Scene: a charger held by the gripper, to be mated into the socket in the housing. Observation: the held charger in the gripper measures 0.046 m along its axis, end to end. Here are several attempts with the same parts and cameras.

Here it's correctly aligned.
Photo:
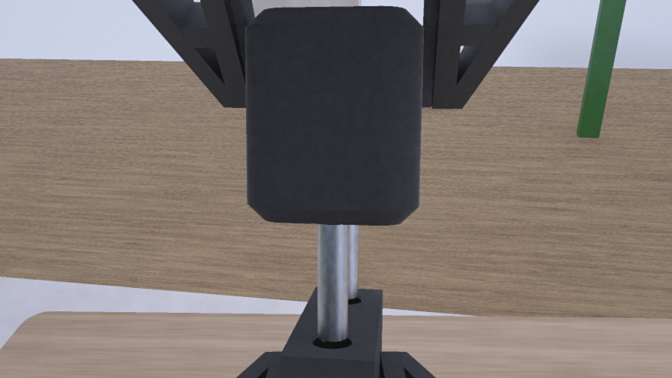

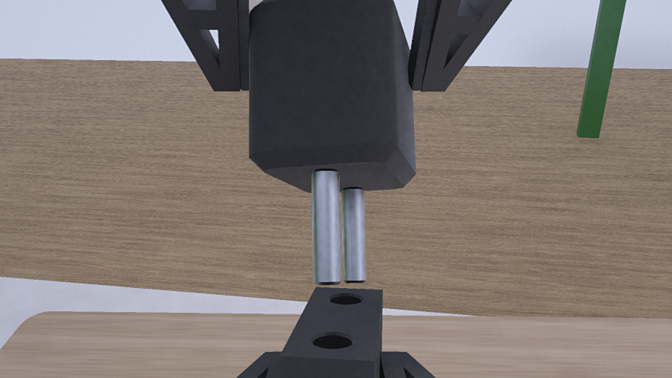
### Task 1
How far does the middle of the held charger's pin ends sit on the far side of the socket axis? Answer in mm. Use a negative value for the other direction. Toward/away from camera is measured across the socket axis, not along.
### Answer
4
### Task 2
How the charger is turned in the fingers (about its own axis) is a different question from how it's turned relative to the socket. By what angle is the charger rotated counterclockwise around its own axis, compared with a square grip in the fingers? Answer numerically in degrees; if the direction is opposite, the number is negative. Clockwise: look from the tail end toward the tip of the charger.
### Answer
-23
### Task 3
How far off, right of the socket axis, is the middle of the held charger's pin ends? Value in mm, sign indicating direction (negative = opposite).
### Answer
0
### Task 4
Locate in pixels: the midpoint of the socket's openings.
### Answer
(339, 317)
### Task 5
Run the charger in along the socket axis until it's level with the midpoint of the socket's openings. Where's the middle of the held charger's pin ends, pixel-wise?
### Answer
(342, 309)
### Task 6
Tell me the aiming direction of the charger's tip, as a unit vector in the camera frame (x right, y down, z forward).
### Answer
[0.02, 0.99, -0.15]

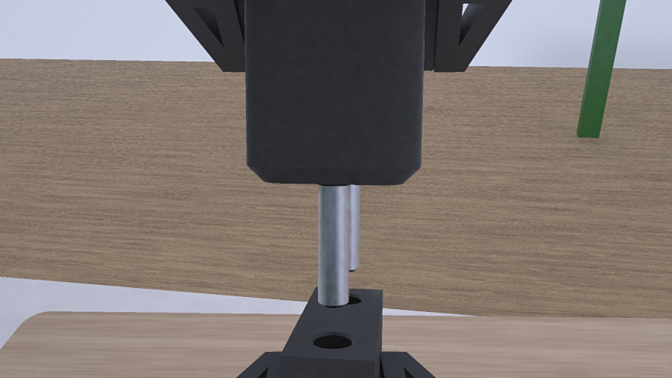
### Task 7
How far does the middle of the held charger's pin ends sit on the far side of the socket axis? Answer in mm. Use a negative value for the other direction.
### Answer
-1
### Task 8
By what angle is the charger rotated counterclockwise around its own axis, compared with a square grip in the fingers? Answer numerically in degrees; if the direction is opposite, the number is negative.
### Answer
0
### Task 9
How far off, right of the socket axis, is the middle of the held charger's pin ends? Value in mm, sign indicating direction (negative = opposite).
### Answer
0
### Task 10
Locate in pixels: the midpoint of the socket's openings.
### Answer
(339, 317)
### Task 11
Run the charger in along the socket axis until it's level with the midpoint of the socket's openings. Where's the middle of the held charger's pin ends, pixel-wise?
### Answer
(340, 318)
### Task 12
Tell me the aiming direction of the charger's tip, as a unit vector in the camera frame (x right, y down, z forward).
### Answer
[-0.01, 0.99, 0.12]
